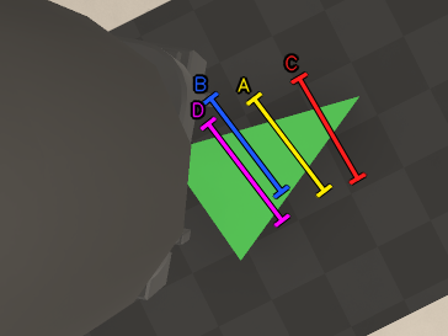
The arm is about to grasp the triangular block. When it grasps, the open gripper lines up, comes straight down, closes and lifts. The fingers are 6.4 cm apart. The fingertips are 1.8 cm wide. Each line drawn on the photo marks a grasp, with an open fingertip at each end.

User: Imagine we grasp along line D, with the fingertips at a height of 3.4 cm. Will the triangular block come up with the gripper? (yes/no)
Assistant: yes
